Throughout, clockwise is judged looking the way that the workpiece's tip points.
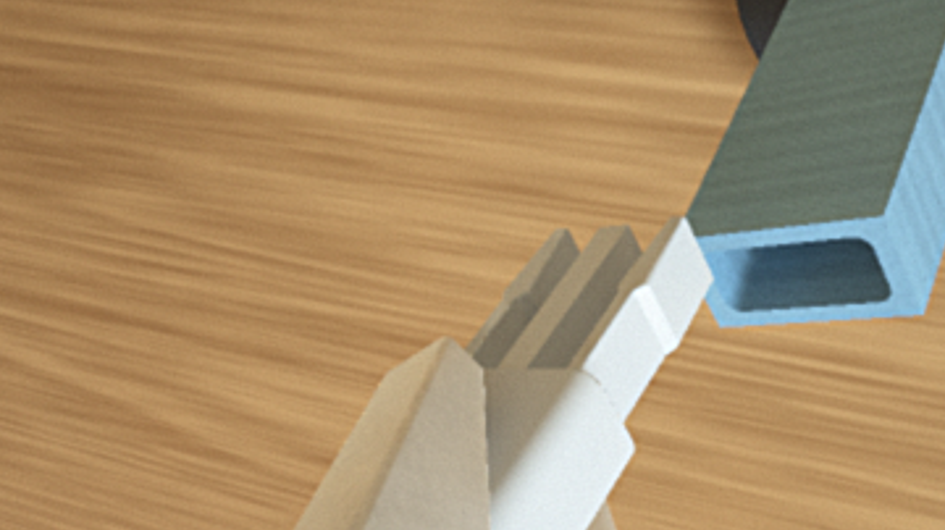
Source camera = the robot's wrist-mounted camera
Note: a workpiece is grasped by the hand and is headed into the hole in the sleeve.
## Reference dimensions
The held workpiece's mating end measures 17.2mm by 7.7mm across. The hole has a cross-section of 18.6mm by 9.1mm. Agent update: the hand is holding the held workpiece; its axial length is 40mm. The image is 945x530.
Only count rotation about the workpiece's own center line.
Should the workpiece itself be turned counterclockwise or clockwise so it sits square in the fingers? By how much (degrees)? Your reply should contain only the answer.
Counterclockwise, 7°
